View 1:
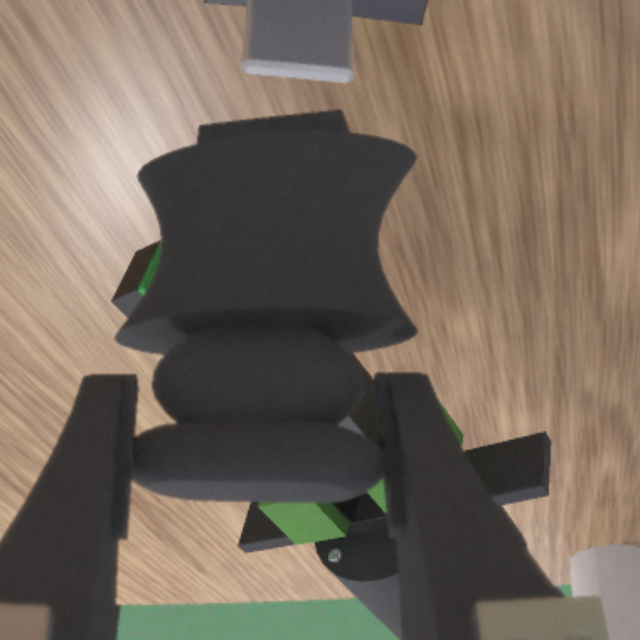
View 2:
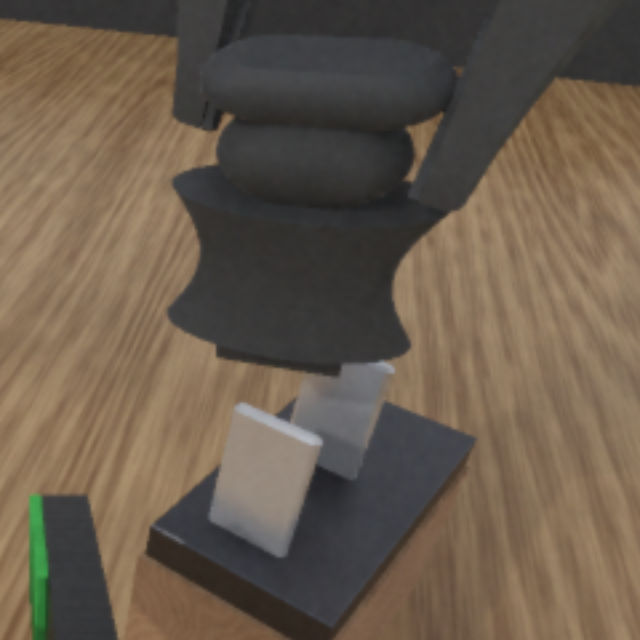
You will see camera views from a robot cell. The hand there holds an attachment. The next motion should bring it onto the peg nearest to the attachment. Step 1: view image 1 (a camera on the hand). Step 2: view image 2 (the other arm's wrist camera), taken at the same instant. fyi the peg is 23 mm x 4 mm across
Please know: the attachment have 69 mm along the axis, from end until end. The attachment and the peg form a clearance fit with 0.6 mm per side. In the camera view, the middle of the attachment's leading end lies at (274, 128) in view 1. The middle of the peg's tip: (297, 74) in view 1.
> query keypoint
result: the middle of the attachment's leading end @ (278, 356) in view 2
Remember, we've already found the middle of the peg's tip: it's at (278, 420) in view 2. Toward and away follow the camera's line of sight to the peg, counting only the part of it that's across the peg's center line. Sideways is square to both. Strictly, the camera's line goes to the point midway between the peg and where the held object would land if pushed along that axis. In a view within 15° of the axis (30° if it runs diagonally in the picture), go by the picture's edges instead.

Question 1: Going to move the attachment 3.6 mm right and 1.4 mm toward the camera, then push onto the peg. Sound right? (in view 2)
Not yet. Swing the attachment's back end 4 degrees right and 11 degrees away from the camera, pivoting on its leading end. Turn it 20 degrees clockwise, as seen from its back end. Then make that move, and slide it straight on.
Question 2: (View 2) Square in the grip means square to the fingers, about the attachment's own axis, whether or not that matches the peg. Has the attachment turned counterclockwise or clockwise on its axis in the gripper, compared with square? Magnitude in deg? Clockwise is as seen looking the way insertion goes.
counterclockwise, 17 degrees
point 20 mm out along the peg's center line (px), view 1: (294, 143)
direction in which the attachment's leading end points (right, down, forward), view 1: [0.08, -0.95, 0.30]
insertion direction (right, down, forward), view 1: [0.08, -0.88, 0.48]
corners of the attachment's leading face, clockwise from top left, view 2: (222, 335), (343, 354), (339, 378), (214, 358)
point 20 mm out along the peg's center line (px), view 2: (297, 349)
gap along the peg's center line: 16.5 mm
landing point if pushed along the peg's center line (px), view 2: (263, 414)
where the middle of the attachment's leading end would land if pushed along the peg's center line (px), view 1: (277, 72)
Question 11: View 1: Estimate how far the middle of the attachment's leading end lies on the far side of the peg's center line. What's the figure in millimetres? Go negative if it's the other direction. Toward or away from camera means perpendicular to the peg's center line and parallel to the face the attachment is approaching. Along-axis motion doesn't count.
-0.3
